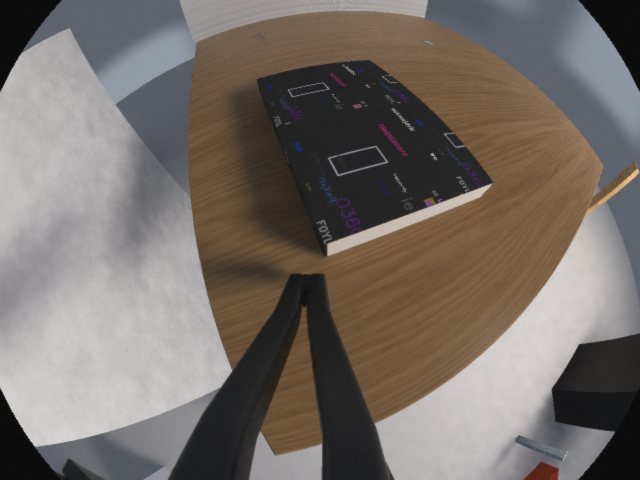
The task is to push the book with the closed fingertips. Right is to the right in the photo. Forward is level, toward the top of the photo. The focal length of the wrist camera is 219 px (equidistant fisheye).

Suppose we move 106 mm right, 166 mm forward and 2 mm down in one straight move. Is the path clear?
No.

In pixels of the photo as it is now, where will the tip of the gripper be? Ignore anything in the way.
(419, 108)

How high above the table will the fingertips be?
11 mm
